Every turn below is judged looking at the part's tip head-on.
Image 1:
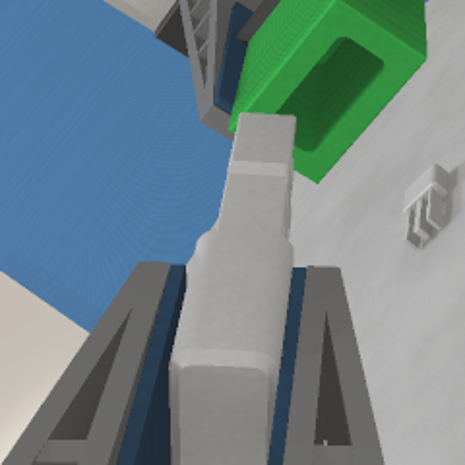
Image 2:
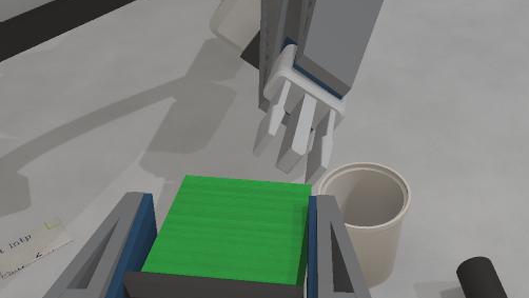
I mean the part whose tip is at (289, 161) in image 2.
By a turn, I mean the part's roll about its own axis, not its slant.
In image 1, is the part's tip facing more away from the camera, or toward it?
away
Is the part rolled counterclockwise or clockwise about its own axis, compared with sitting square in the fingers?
counterclockwise
